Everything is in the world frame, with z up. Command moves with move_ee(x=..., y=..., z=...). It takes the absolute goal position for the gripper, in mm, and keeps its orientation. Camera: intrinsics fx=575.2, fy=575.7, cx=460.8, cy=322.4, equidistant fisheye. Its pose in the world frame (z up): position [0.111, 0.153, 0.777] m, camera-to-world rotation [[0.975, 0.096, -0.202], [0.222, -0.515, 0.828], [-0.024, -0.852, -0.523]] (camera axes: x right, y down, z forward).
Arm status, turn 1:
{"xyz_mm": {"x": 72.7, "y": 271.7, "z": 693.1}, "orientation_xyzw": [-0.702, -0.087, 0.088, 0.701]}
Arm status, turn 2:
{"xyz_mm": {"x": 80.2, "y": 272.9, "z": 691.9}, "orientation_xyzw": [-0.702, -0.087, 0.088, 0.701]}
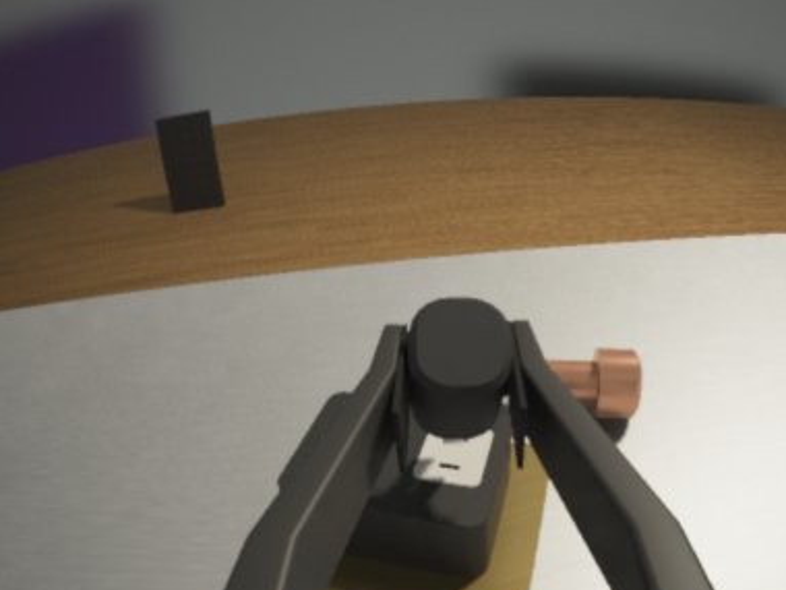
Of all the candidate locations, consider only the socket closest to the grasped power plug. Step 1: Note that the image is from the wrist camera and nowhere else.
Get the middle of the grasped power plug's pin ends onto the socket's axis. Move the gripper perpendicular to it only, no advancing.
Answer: move_ee(x=80.2, y=272.9, z=691.9)
